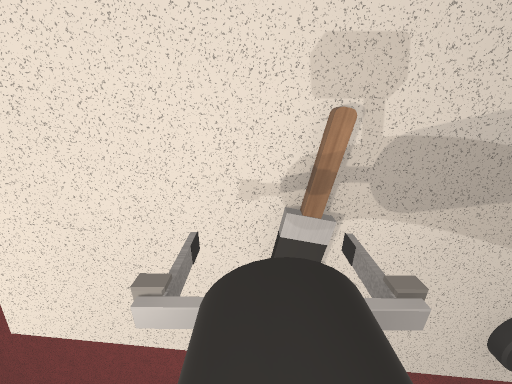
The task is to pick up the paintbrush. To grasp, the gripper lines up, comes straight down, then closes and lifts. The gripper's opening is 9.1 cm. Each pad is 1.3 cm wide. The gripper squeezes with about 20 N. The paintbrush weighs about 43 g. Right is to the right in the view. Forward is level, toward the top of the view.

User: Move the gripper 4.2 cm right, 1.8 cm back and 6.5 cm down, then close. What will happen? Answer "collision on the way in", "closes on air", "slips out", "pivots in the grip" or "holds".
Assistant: holds

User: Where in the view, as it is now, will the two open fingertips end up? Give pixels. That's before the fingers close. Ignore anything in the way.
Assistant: (261, 217) and (357, 218)
